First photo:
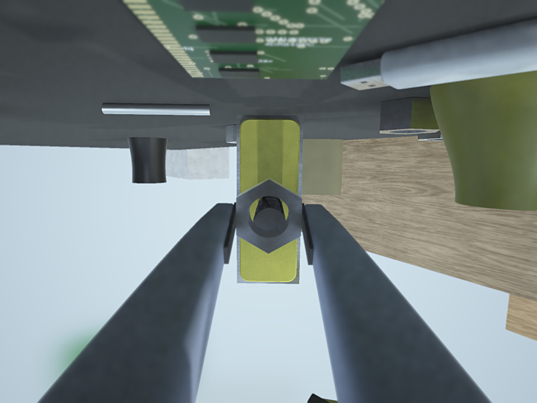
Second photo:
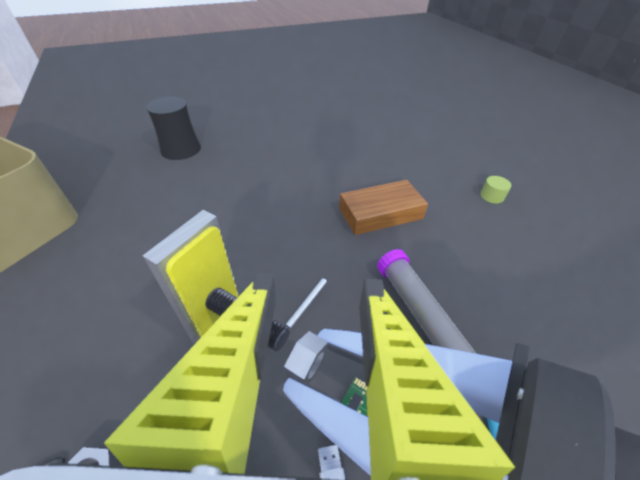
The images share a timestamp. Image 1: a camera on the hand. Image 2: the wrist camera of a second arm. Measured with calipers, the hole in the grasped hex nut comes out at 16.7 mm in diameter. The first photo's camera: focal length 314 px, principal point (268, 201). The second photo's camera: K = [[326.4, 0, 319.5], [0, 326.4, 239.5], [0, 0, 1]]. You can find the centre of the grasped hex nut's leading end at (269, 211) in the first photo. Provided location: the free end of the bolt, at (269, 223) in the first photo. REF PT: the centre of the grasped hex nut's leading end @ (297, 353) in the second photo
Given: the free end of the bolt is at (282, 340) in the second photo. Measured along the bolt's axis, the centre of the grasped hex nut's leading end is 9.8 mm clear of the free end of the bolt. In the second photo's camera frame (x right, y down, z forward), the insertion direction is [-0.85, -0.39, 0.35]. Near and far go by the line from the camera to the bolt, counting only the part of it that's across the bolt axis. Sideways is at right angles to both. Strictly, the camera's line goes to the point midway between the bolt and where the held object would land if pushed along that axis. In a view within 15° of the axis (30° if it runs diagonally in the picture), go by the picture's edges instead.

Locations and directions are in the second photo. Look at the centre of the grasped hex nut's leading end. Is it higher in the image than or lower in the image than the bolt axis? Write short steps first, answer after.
Leading end at (297, 353), bolt at (282, 340)
Gap along the axis ≈ 9.8 mm
Pushed straight on, it lands at (283, 345)
Its miss has a component of 3.8 px toward the bottom of the picture
Scale that way ≈ 1.74 px/mm
Offset = 3.8 / 1.74 = 2.2 mm
Final answer: Lower
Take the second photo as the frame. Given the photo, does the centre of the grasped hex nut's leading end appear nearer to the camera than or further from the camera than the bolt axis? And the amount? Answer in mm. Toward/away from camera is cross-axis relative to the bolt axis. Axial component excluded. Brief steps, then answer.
Leading end at (297, 353), bolt at (282, 340)
Gap along the axis ≈ 9.8 mm
Pushed straight on, it lands at (283, 345)
Its miss has a component of 3.4 px further from the camera
Scale that way ≈ 0.5 px/mm
Offset = 3.4 / 0.5 = 6.8 mm
Final answer: 6.8 mm further
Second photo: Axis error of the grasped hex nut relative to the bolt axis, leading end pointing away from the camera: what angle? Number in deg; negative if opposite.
0
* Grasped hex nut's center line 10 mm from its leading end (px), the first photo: (268, 215)
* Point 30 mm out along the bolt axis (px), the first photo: (269, 239)
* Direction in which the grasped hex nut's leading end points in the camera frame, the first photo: [0.01, -0.13, 0.99]
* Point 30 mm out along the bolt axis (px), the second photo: (326, 366)
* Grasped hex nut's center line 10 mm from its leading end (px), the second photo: (311, 362)
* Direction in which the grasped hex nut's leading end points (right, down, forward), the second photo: [-0.85, -0.39, 0.35]
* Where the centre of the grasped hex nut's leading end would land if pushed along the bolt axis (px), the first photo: (269, 208)
